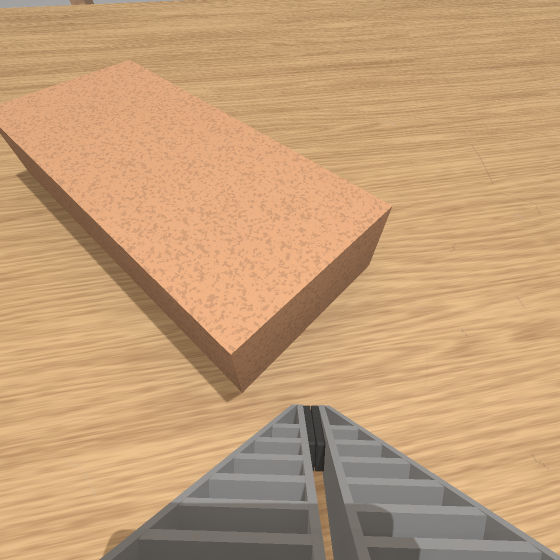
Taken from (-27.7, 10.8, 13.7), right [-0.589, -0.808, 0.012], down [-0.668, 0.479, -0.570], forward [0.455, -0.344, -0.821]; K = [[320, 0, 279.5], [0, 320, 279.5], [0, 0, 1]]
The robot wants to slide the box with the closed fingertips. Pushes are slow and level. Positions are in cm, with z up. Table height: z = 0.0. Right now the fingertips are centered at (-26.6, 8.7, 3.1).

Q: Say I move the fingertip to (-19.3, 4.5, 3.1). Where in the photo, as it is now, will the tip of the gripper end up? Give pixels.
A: (280, 223)

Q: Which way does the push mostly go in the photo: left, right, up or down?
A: up

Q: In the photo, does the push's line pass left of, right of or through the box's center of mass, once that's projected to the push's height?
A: Right of it

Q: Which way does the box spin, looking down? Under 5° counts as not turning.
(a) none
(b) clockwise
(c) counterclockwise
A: c
